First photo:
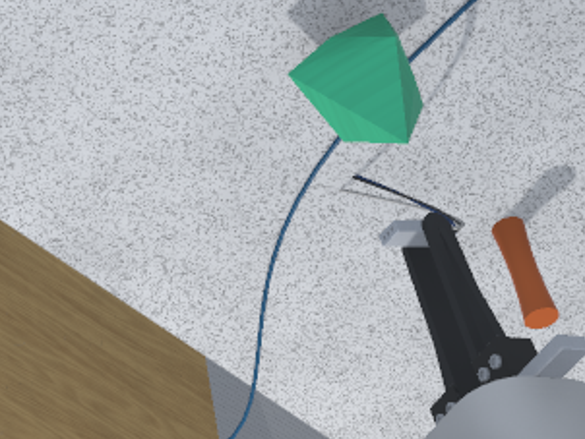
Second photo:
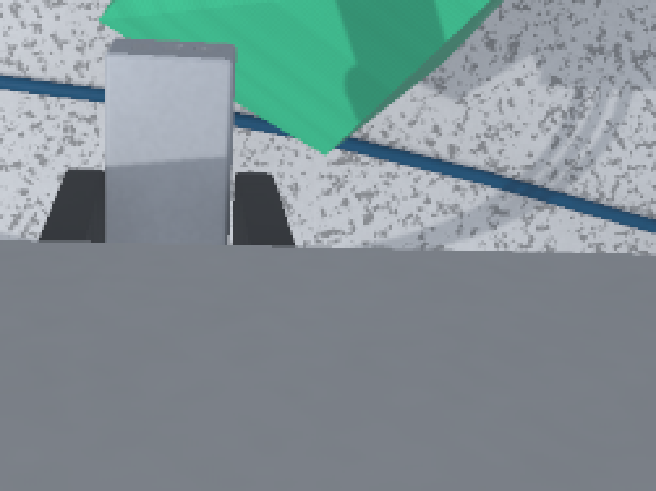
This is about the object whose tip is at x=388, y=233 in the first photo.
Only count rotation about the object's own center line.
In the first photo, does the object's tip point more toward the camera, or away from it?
Toward

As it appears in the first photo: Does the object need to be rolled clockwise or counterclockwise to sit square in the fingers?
Counterclockwise
